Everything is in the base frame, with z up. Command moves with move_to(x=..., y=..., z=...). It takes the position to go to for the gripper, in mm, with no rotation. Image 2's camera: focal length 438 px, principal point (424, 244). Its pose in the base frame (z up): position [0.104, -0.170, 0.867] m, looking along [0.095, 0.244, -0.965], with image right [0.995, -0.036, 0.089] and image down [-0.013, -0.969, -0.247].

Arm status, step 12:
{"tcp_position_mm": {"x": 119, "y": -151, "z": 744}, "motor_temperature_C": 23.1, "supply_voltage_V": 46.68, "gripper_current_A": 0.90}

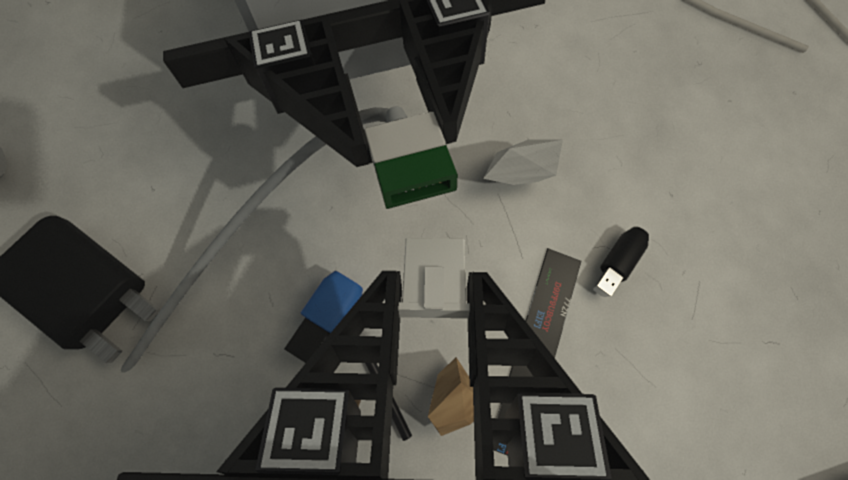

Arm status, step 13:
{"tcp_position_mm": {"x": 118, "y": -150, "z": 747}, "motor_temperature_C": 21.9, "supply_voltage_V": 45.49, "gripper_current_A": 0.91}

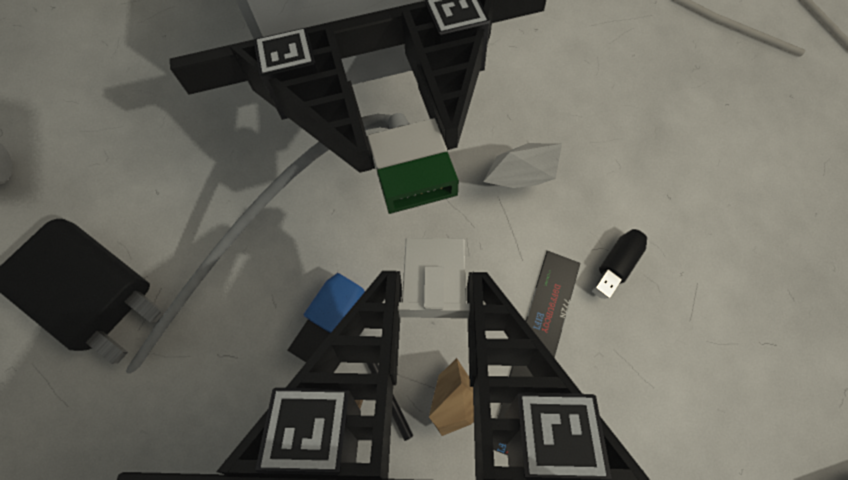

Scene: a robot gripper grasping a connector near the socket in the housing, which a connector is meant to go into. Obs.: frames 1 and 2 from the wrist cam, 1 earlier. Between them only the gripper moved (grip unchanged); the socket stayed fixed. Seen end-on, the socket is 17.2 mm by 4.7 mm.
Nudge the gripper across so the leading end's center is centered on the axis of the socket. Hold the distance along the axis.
move_to(x=117, y=-148, z=756)

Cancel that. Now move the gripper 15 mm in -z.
move_to(x=118, y=-150, z=732)

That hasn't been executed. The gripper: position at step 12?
{"x": 119, "y": -151, "z": 744}
